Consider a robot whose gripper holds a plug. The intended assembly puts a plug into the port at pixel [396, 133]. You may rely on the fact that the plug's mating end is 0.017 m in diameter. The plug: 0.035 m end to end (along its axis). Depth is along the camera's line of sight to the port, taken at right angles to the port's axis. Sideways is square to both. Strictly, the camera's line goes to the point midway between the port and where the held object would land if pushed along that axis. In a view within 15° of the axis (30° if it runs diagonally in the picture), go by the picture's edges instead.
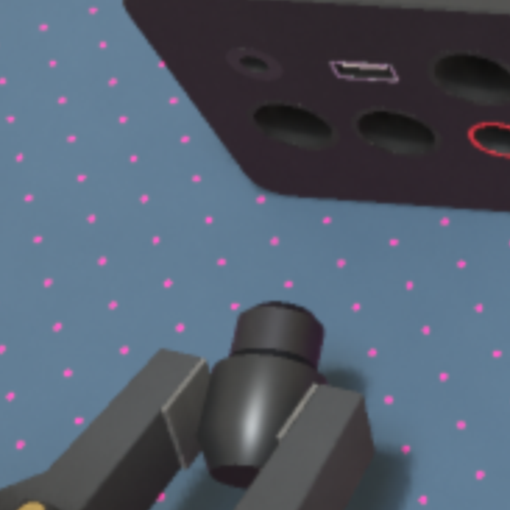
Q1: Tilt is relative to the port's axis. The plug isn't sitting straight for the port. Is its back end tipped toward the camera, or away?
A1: Toward
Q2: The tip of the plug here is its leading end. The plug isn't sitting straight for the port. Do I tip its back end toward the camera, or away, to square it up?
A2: Away
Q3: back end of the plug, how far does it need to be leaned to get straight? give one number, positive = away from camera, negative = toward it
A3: +3°
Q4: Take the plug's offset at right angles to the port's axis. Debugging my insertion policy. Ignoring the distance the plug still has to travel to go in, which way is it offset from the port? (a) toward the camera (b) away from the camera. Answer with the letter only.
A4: a
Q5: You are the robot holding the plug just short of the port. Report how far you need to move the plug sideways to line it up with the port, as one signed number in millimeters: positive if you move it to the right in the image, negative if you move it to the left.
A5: +12 mm
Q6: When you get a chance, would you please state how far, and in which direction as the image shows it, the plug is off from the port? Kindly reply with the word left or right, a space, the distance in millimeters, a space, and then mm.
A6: left 12 mm
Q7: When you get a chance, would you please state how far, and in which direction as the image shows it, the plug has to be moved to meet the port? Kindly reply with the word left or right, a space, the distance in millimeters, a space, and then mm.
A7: right 12 mm
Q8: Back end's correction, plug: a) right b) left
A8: b
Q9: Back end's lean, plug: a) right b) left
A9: a
